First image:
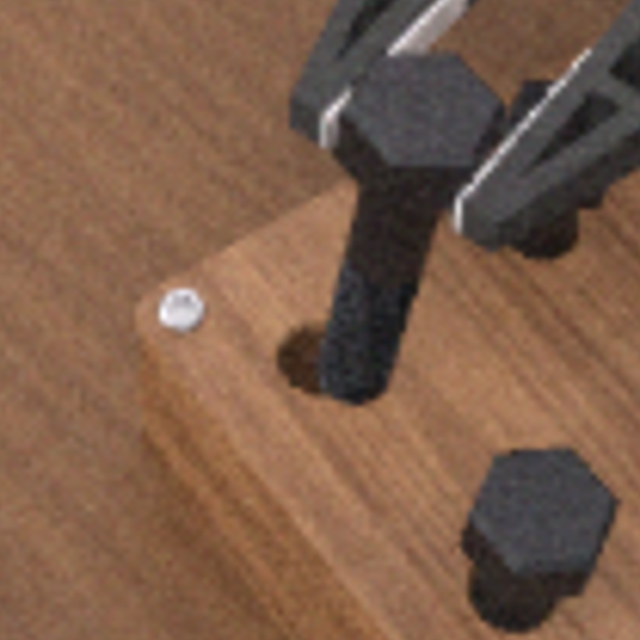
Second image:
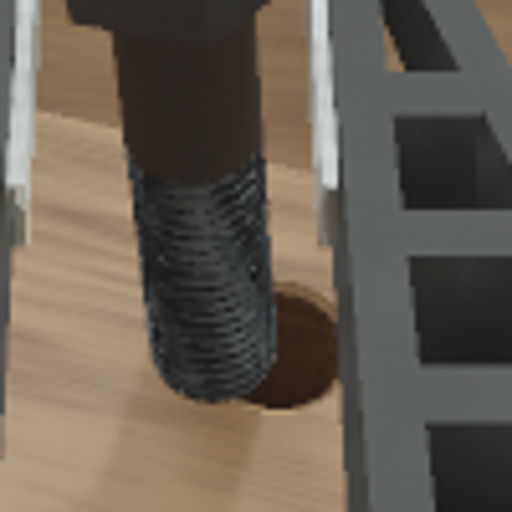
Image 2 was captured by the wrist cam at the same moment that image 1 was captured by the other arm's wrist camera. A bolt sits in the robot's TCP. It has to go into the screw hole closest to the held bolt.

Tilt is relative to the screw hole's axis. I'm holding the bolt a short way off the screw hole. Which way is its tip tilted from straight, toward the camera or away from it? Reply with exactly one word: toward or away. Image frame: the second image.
away
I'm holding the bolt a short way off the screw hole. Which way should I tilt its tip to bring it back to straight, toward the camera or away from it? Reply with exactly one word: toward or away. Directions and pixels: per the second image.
toward
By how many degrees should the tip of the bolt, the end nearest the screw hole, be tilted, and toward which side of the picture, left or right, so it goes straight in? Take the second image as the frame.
3° to the left
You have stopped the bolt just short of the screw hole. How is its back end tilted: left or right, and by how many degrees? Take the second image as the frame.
Left, 3°
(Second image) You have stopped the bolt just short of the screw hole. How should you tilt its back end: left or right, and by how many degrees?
Right, 3°
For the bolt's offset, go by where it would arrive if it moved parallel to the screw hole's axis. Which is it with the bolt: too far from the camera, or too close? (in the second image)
Too close to the camera, 0.8 mm.
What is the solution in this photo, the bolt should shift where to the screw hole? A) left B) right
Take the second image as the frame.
B
